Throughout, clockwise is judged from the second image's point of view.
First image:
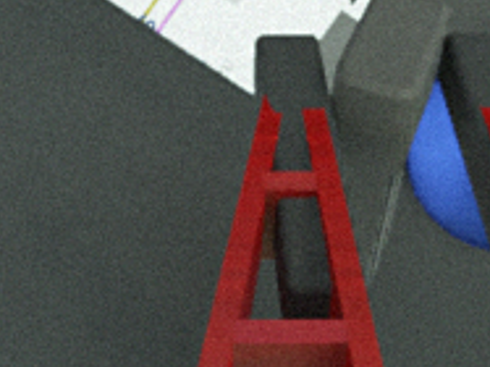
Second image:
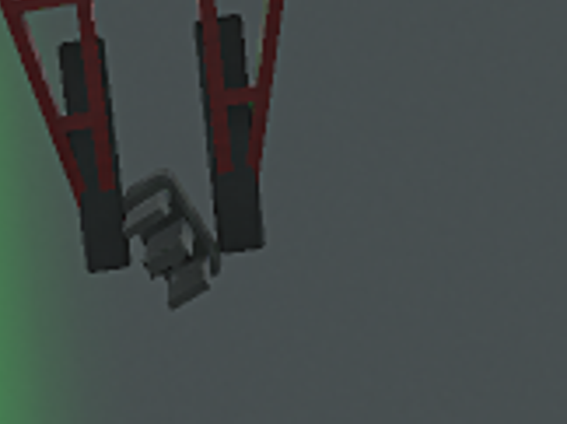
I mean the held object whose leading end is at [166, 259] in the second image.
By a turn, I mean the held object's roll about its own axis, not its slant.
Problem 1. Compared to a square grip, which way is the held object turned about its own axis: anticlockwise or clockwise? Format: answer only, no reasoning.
anticlockwise
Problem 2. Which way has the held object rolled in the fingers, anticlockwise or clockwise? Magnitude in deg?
24° anticlockwise
